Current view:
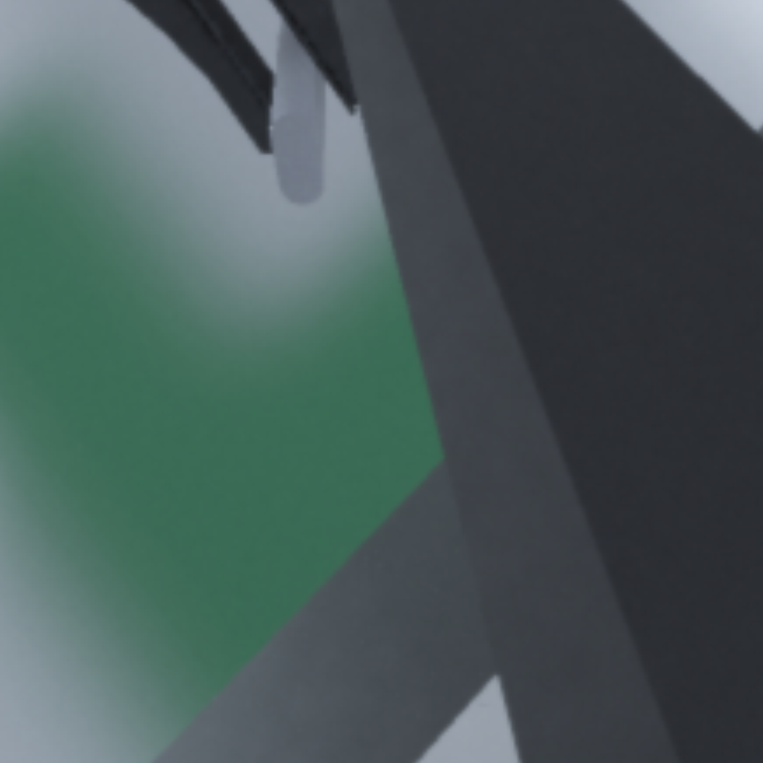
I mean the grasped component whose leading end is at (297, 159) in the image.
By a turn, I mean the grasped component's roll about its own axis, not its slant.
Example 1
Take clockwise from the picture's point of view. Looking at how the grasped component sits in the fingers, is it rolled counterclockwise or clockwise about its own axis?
clockwise
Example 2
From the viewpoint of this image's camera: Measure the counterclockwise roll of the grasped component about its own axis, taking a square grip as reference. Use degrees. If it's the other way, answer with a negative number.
-24
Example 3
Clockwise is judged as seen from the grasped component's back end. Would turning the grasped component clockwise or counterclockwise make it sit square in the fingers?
clockwise
